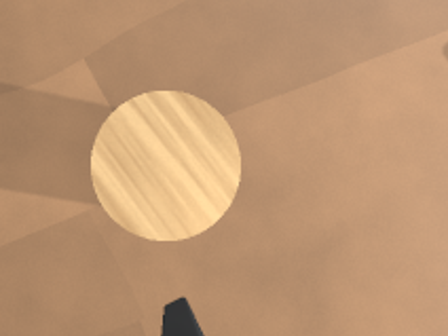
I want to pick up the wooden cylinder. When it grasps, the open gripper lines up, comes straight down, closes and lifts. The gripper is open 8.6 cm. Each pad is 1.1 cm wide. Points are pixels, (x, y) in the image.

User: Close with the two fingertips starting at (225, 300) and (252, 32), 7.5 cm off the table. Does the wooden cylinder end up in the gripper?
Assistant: No.
